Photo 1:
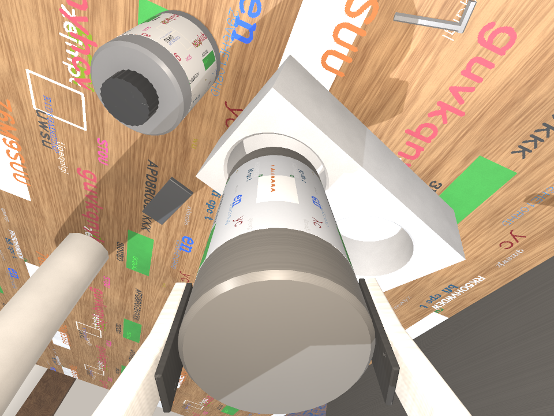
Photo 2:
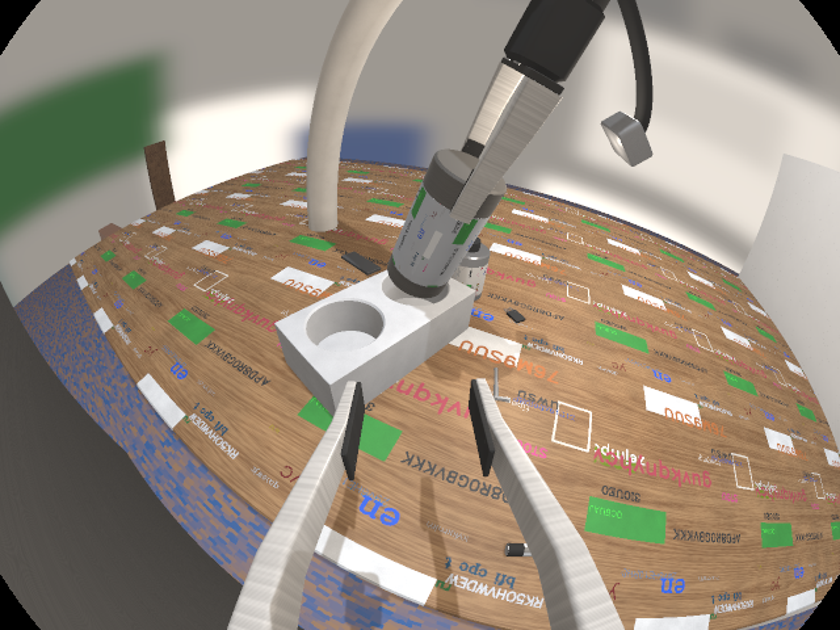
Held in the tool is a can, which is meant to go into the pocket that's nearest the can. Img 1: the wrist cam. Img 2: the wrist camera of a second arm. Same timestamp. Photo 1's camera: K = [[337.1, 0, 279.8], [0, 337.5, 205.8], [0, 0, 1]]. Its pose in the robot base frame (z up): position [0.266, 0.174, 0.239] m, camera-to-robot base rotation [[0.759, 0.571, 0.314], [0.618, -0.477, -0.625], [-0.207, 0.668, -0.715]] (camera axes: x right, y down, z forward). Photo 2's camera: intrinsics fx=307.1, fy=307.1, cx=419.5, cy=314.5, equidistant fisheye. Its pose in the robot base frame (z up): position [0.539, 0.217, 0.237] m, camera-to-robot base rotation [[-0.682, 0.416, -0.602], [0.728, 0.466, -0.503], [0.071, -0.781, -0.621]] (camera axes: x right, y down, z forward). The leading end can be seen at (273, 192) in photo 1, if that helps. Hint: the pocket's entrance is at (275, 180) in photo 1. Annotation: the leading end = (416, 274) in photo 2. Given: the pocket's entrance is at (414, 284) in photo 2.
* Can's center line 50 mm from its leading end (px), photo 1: (274, 229)
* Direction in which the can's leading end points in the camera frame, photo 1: [-0.03, -0.43, 0.90]
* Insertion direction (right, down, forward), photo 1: [0.21, -0.67, 0.72]
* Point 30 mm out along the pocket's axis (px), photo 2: (416, 260)
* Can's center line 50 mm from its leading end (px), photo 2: (434, 240)
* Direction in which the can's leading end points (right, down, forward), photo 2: [-0.35, 0.56, 0.75]
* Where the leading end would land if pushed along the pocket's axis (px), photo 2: (415, 286)
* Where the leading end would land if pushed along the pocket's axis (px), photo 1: (278, 179)

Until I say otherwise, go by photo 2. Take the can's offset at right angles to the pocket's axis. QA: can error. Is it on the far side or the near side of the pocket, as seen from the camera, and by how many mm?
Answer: Near side, 2.4 mm

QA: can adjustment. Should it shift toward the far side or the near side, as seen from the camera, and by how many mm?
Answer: Far side, 2.4 mm

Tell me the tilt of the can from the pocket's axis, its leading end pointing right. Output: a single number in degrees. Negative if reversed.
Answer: -17

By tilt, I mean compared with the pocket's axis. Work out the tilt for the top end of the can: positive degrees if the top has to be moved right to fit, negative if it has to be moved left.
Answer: -17°

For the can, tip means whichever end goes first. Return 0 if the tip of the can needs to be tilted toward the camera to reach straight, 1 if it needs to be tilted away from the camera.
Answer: 0

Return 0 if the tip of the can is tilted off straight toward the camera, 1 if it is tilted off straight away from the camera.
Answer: 1
